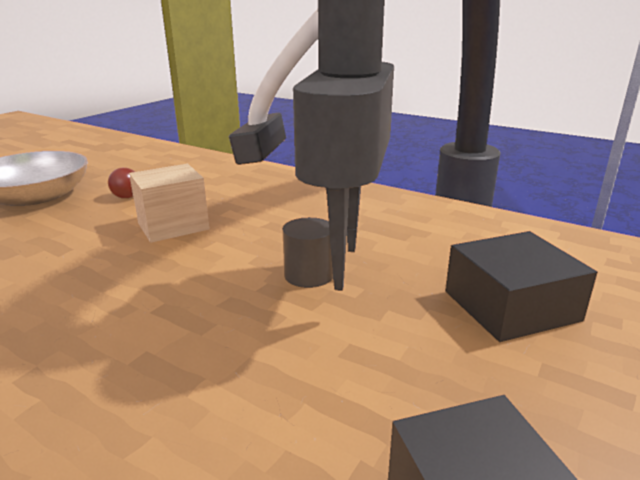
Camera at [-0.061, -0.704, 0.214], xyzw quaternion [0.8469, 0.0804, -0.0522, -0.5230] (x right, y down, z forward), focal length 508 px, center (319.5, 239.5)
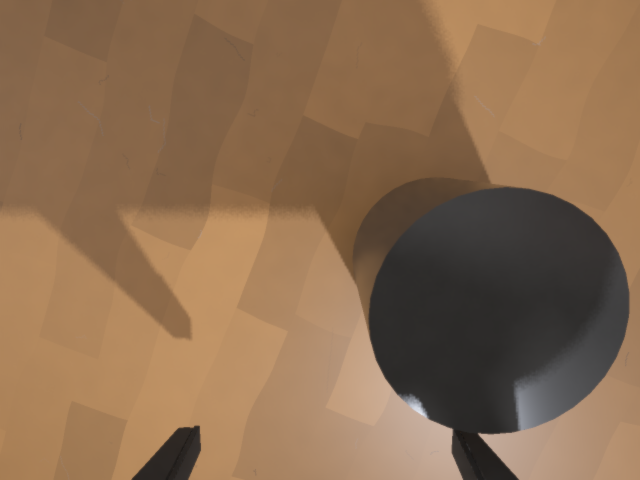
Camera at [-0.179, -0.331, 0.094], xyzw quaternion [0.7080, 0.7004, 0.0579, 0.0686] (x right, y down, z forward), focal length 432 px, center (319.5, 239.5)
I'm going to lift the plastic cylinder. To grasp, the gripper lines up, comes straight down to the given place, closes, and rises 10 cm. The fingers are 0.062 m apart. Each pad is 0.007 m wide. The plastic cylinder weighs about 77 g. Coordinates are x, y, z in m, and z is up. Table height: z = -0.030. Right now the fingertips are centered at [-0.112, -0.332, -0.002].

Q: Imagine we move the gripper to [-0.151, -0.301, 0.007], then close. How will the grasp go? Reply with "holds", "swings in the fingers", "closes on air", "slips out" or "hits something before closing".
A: holds
